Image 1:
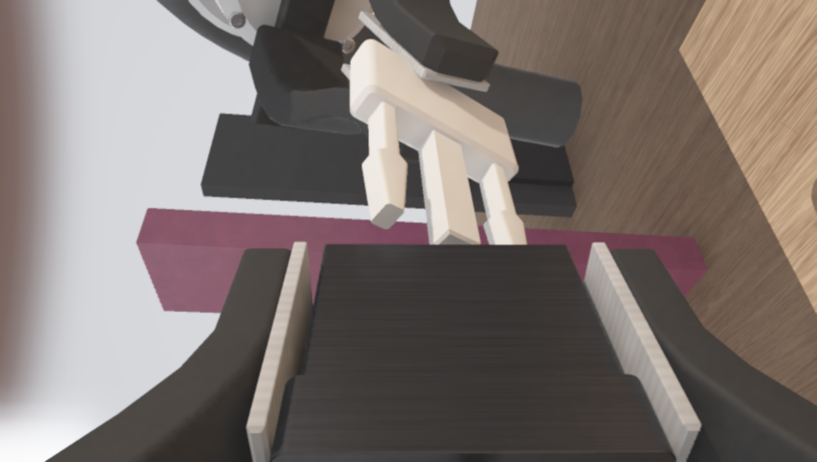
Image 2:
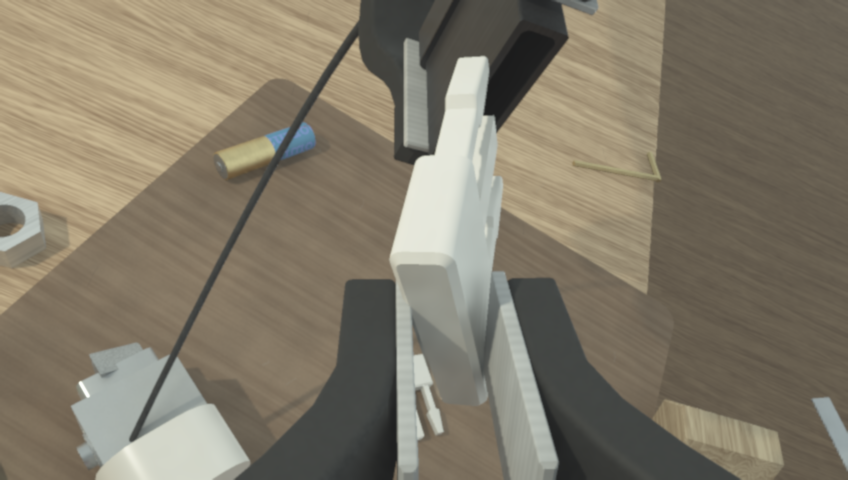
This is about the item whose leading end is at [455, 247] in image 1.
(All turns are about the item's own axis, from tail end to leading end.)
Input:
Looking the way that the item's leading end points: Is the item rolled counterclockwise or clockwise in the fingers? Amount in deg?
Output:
12.7 deg counterclockwise
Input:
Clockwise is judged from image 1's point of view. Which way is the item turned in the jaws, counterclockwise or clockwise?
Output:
clockwise
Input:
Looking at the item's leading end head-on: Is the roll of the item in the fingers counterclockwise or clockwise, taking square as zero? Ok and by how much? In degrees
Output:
12.7 deg clockwise
